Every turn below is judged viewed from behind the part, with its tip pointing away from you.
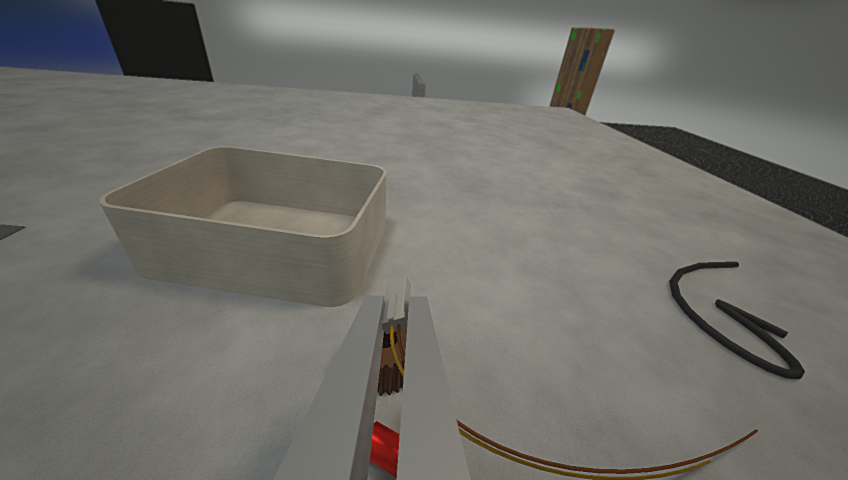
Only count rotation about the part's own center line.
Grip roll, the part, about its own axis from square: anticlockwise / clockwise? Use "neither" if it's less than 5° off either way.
anticlockwise
